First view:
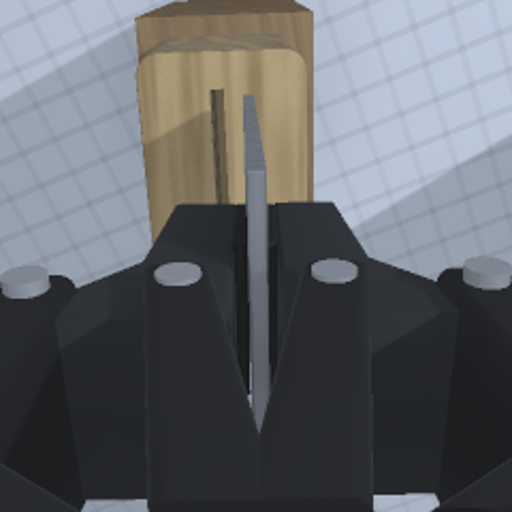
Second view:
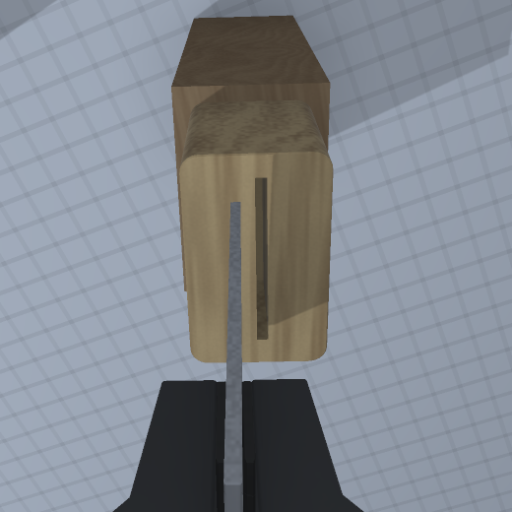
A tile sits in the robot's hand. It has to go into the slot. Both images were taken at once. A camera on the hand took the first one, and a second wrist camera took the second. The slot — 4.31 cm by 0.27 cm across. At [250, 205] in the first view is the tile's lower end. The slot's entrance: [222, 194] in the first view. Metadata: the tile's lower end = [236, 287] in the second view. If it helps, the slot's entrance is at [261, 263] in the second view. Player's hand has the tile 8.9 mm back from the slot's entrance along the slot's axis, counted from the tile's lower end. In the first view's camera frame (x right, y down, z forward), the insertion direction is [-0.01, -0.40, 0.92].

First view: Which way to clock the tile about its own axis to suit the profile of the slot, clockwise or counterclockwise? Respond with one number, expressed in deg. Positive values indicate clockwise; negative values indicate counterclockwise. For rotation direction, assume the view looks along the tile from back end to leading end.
-1
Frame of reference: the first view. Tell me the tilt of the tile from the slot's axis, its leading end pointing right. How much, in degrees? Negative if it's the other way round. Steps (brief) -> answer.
Leading end at [250, 205]
50 mm back along its center line: [257, 310]
If it were straight, that would be at [253, 323]
The difference has a component of 3.3 px right
At about 7.66 px/mm, that's 3.3 / 7.66 = 0.4 mm
Its back end leans asin(0.4 / 50) = 0° that way
Answer: 0
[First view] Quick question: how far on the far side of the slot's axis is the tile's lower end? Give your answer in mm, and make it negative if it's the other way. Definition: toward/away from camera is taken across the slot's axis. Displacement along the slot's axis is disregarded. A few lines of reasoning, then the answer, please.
The first view: leading end at [250, 205], slot at [222, 194]
The second view: leading end at [236, 287], slot at [261, 263]
Let g be the gap along the axis, d the offset away from the first view's camera, and s the offset to the right in the first view
s ≈ 5.8 mm
In the first view it looks 1.5 mm out along the axis: 0.29 g + 0.95 d - 0.07 s = 1.5
In the second view it looks 4.8 mm out along the axis: 0.54 g - 0.83 d - 0.12 s = 4.8
Solving: g = 9.0 mm, d = -0.7 mm
Answer: -0.7
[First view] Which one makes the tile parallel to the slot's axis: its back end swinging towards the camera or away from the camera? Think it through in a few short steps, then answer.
If it were straight, the tile would be seen about 18° from end-on
It's seen about 16° from end-on
Its back end leans 18 - 16 = 2° towards the camera, so its leading end points away from the camera
Answer: away
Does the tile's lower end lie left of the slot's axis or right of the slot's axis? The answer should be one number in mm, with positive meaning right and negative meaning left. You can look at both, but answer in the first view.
5.8
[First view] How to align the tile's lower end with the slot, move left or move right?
left
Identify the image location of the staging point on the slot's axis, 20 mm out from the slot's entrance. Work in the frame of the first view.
[218, 227]
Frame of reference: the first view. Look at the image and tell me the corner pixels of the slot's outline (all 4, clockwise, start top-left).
[209, 89], [223, 88], [233, 288], [221, 288]
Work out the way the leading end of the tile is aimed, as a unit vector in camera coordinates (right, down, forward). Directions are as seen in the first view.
[-0.02, -0.37, 0.93]
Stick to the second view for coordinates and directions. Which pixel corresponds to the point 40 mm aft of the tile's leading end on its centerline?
[235, 448]
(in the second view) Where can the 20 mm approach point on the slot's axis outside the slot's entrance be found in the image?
[266, 318]
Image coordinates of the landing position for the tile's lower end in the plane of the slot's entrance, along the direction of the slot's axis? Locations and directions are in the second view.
[236, 264]
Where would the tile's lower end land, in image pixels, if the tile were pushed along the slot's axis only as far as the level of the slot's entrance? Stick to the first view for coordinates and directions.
[250, 192]
